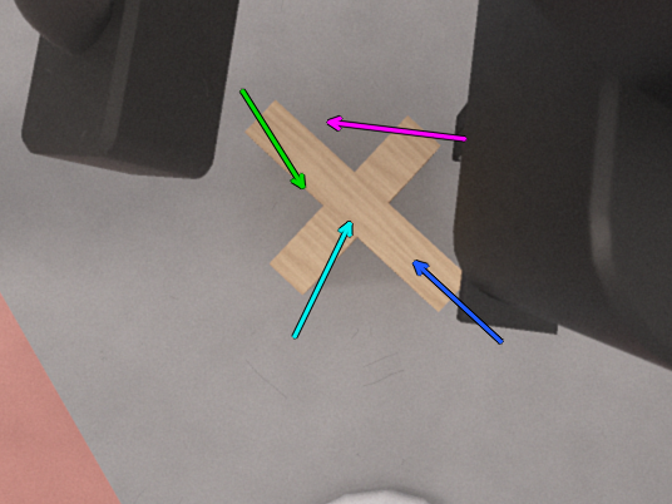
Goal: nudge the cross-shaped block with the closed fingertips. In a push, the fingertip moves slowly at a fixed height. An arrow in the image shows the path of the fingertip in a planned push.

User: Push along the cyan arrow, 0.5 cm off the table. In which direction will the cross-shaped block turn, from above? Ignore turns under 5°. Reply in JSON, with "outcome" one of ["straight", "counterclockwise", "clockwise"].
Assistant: {"outcome": "clockwise"}
